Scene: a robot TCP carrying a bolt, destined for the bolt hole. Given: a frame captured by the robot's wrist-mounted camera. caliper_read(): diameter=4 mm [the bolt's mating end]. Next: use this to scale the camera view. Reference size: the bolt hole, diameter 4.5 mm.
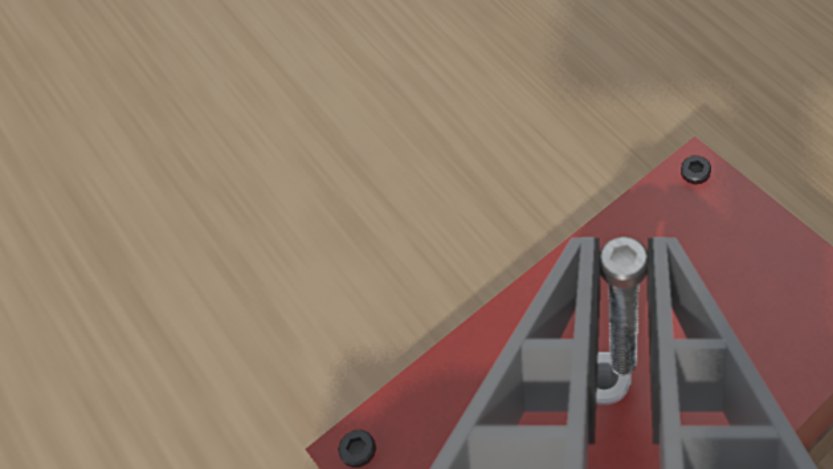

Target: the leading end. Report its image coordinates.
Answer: [623, 363]
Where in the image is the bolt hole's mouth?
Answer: [604, 375]
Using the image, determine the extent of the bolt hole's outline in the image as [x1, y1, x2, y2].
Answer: [589, 362, 618, 389]
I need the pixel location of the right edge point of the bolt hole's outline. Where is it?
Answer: [618, 375]
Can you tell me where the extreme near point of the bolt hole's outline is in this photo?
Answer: [604, 389]
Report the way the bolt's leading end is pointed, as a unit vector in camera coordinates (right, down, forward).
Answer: [0.00, 0.61, 0.79]
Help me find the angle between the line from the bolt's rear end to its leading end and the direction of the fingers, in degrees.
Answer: 64 degrees
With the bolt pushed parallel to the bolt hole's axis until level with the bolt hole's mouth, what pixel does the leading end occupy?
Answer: [623, 374]
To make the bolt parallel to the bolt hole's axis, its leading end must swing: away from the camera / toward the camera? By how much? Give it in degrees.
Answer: away, 2 degrees
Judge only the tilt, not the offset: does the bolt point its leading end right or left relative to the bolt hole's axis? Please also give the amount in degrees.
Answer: 0 degrees
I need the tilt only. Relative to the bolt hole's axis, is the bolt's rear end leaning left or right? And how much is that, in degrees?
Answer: 0 degrees
